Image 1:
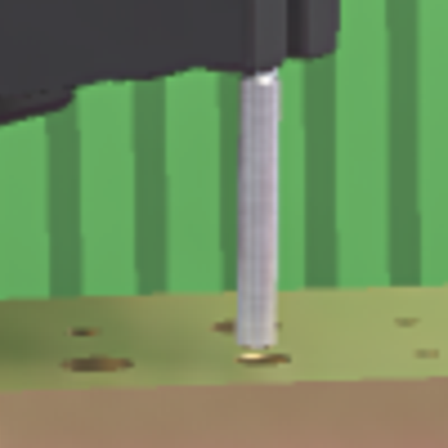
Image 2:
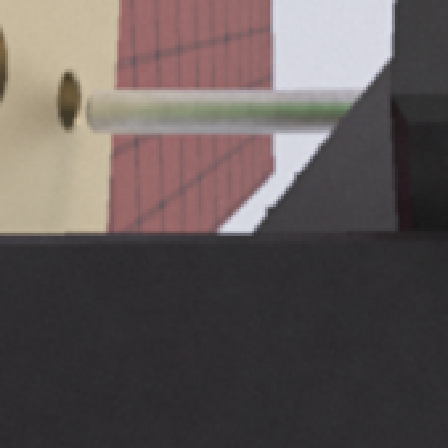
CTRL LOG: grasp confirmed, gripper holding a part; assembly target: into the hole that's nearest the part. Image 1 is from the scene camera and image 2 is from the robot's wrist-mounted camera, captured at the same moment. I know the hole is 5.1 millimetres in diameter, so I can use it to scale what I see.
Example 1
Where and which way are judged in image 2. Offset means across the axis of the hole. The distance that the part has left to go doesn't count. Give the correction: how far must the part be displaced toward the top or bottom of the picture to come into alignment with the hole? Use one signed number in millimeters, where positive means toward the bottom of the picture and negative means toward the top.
-0.9 mm
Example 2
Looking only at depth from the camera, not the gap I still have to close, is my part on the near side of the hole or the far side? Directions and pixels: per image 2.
It's on the far side.
